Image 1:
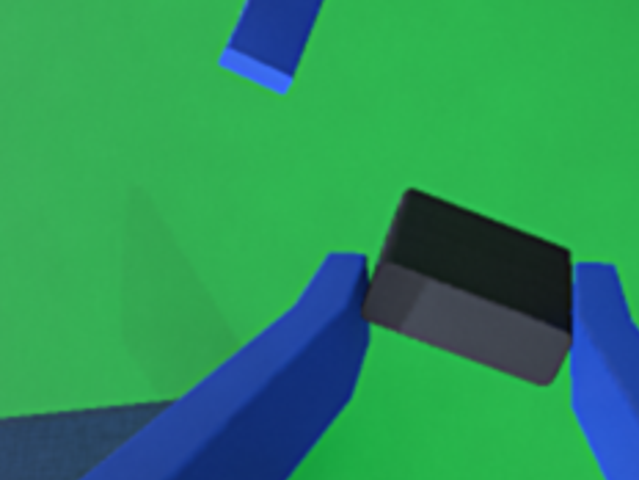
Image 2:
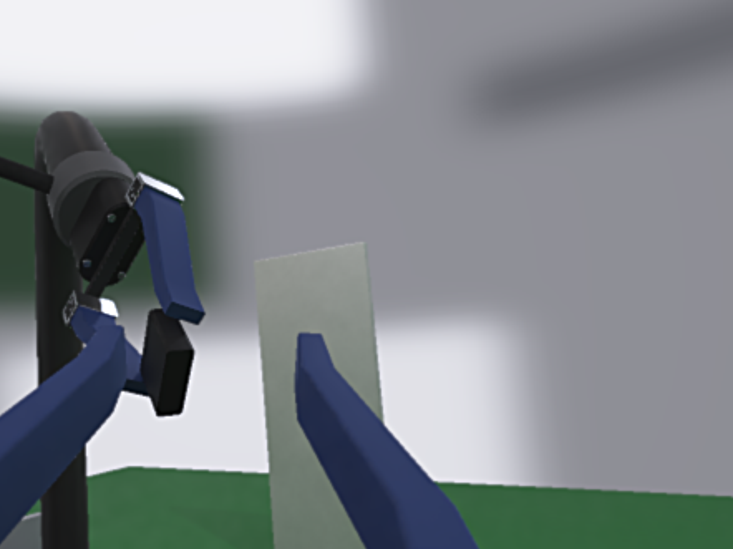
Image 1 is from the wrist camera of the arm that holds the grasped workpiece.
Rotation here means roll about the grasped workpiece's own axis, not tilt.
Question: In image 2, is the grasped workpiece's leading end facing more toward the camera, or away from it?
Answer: toward
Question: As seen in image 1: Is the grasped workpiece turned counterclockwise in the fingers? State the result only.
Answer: no
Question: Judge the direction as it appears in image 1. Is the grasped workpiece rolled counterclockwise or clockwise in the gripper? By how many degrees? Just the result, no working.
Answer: clockwise, 21°
